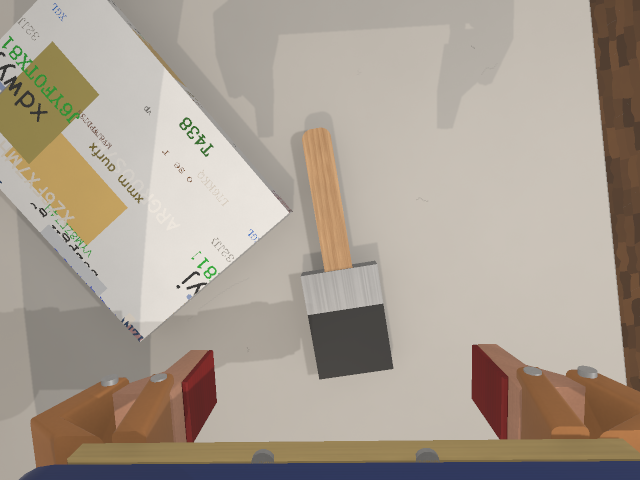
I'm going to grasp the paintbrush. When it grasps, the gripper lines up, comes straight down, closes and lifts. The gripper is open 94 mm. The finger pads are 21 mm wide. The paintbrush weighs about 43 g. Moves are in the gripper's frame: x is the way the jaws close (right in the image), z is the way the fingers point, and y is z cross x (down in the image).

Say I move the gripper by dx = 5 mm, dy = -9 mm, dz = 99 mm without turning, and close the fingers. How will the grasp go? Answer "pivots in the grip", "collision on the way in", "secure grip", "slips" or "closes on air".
closes on air

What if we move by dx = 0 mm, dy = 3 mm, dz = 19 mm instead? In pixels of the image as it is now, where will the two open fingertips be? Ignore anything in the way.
(230, 361) and (454, 357)

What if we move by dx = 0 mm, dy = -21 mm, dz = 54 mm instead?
(246, 286) and (431, 281)
